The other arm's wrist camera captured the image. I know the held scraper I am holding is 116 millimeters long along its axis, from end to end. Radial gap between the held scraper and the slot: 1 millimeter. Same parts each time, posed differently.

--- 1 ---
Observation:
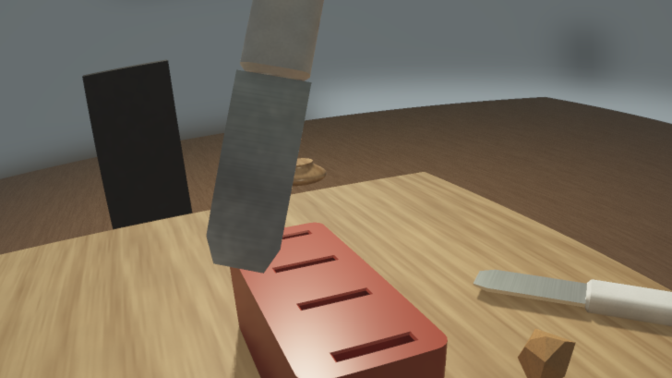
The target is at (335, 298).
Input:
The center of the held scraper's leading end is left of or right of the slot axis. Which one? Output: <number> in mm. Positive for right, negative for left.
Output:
-29.6

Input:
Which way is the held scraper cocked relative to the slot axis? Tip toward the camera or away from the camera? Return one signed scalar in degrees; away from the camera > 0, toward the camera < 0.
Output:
-15

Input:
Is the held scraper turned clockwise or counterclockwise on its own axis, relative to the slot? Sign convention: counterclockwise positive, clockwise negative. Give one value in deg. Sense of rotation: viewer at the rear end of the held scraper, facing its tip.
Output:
-18

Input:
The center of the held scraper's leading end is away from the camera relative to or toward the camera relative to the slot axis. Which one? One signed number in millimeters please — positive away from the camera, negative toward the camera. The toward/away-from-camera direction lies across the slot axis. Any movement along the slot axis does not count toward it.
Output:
-11.8

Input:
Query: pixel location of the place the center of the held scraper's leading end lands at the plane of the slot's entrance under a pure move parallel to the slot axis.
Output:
(247, 325)

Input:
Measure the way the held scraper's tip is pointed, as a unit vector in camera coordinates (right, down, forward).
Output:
[-0.18, 0.97, 0.16]

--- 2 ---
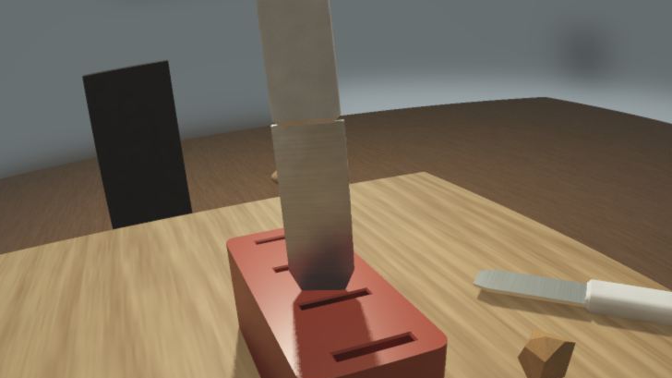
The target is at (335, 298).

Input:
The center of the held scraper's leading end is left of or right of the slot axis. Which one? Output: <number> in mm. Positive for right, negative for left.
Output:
-3.7

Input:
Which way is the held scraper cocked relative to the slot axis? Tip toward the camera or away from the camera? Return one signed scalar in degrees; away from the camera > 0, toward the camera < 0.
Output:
2

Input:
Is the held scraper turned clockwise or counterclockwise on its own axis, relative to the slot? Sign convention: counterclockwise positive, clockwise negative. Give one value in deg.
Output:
-26

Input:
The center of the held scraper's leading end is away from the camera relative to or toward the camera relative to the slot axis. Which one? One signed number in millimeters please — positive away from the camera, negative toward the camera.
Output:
7.1

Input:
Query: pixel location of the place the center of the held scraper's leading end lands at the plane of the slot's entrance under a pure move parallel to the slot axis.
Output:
(323, 290)

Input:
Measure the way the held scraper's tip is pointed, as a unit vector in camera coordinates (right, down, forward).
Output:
[0.13, 0.89, 0.44]

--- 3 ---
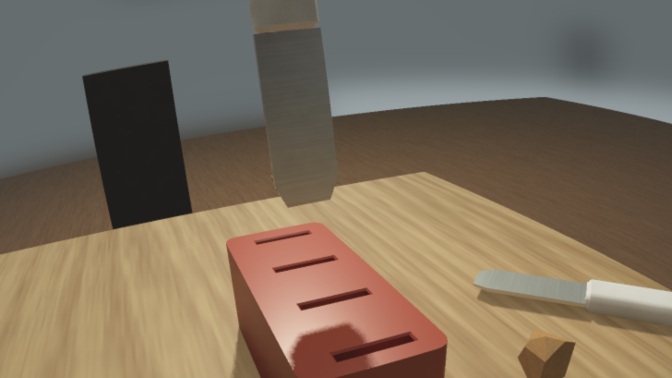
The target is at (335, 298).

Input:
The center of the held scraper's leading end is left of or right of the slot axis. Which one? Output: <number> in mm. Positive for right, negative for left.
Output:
-6.3

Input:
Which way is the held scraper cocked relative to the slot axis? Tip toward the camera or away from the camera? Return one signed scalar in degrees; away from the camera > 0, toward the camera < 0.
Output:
-3

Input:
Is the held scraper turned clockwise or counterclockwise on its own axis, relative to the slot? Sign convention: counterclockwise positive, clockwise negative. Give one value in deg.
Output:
1

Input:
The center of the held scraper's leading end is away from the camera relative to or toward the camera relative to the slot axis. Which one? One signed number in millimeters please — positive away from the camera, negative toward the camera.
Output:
15.3

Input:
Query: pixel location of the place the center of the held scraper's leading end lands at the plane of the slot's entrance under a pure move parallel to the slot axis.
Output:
(315, 280)

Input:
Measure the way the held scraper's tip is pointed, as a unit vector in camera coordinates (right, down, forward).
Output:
[0.14, 0.92, 0.36]

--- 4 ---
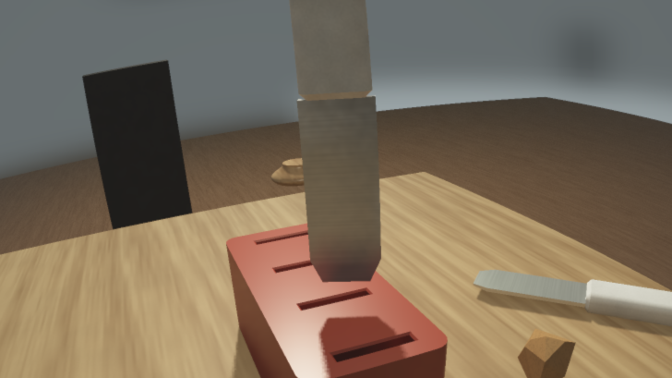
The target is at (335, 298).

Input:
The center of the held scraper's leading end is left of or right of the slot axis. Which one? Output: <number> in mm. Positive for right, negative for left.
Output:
4.2

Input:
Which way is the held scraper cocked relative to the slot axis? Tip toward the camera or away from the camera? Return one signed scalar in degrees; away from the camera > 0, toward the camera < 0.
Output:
1

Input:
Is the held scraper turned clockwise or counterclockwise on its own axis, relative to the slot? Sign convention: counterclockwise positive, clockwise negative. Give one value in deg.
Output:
-24

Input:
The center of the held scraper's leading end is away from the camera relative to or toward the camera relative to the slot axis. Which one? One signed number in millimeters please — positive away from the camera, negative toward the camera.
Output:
-3.6

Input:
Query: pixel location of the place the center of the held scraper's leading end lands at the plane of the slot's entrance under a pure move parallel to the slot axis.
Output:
(347, 303)

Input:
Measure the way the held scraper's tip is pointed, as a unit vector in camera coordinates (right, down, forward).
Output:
[0.11, 0.90, 0.41]

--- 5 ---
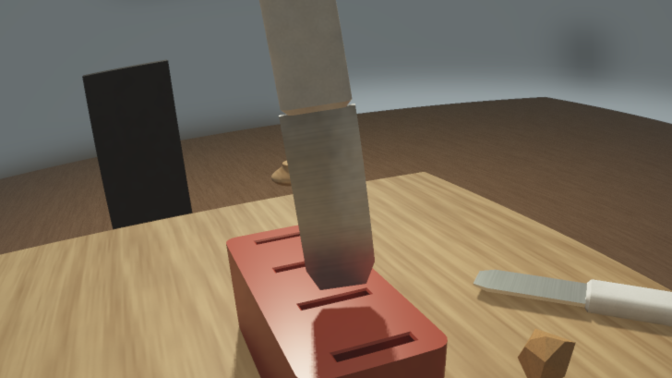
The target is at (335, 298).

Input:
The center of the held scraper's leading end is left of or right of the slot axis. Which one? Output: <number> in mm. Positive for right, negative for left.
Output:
3.0

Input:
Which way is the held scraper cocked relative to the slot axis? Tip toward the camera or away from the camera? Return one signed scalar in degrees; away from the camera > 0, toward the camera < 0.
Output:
2

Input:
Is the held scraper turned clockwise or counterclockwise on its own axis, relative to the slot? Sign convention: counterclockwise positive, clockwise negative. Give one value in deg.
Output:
-17

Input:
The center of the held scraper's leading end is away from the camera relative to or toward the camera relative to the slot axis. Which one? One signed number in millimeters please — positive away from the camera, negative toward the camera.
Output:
-1.0

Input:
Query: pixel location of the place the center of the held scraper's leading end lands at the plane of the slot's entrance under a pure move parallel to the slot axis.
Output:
(343, 299)

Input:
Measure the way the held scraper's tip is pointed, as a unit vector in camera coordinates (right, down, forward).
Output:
[0.19, 0.89, 0.42]

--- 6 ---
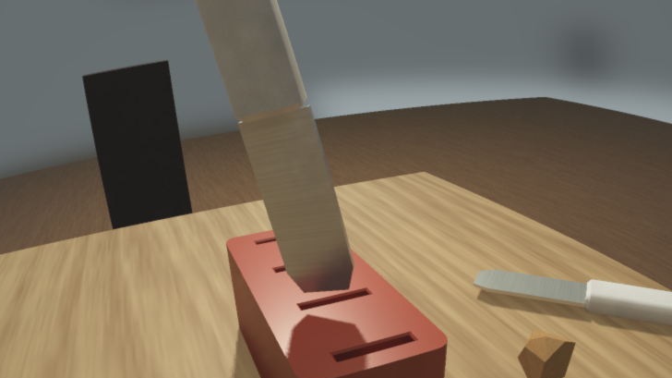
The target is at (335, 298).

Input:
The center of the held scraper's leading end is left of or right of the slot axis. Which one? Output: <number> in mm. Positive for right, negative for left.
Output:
-2.7

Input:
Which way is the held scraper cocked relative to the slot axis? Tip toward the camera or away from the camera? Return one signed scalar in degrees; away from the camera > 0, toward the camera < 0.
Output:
1

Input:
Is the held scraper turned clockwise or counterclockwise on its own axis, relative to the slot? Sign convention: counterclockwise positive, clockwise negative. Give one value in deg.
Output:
-37

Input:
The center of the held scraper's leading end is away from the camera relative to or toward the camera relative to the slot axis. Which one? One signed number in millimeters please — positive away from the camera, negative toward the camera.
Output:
-6.1

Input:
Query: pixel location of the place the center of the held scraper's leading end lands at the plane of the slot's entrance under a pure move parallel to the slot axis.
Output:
(327, 308)

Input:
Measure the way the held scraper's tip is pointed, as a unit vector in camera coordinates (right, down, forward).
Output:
[0.30, 0.87, 0.39]

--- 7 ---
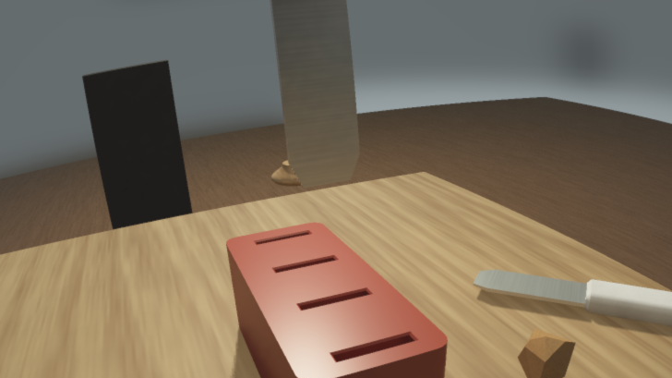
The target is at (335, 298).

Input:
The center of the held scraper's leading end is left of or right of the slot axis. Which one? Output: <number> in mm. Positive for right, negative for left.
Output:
0.0

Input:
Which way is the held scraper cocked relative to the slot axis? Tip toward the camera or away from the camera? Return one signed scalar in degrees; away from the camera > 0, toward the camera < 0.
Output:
0

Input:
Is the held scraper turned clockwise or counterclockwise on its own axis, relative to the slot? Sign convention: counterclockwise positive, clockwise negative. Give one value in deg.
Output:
0

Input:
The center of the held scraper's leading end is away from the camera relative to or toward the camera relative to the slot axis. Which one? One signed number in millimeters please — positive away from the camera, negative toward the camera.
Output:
0.0

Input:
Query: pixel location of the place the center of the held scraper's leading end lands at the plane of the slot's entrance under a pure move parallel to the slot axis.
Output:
(335, 298)

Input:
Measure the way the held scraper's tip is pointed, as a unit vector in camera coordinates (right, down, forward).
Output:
[0.12, 0.91, 0.40]

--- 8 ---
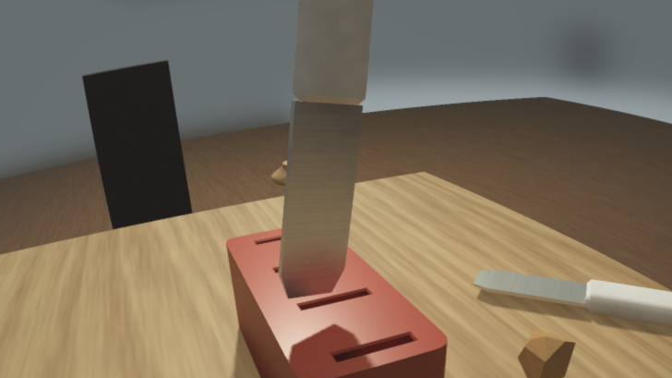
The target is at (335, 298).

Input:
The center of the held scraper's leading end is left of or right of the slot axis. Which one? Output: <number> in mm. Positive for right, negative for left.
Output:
-8.0

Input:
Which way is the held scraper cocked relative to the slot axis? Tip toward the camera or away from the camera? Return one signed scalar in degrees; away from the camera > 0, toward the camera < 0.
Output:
-4

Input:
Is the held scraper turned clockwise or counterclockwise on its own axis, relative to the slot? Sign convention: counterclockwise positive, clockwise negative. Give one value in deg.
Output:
12

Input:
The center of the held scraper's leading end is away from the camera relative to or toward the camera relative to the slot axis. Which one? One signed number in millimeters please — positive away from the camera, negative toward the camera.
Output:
-12.1

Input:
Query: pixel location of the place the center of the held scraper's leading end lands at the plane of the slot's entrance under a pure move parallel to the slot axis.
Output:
(311, 318)

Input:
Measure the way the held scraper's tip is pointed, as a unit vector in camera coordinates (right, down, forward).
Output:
[-0.06, 0.93, 0.36]
